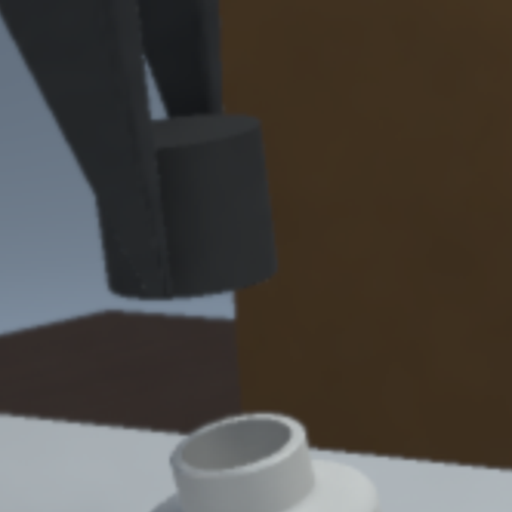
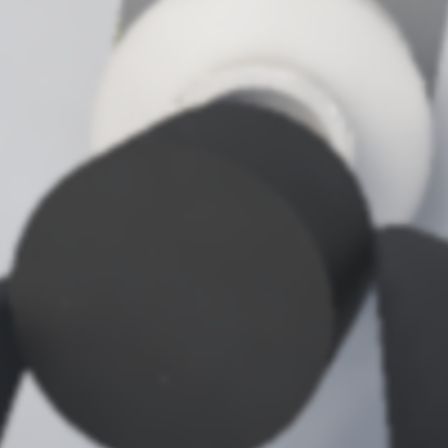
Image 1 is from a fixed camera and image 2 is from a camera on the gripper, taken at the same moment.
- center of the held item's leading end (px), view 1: [193, 278]
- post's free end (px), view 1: [236, 444]
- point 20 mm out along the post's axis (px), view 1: [214, 353]
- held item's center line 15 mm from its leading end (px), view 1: [183, 202]
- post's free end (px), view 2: [255, 168]
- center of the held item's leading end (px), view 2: [234, 244]
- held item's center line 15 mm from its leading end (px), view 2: [201, 276]
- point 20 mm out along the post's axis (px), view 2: [247, 203]
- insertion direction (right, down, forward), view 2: [-0.10, -0.20, 0.98]
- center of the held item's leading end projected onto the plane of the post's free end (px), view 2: [249, 174]
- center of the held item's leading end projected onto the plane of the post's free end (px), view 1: [233, 442]

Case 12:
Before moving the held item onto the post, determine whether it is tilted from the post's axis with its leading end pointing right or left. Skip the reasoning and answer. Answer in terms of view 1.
left

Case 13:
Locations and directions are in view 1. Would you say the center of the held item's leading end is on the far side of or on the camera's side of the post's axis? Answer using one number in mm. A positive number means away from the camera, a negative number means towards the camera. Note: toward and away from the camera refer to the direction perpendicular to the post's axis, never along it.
1

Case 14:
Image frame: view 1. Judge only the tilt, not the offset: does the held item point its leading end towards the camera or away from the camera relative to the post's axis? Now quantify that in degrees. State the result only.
8° towards
